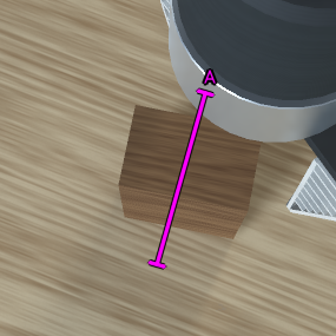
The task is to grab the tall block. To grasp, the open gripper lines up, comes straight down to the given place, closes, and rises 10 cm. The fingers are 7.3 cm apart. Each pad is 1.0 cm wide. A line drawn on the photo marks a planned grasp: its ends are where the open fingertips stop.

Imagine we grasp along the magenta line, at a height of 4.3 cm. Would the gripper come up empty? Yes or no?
No
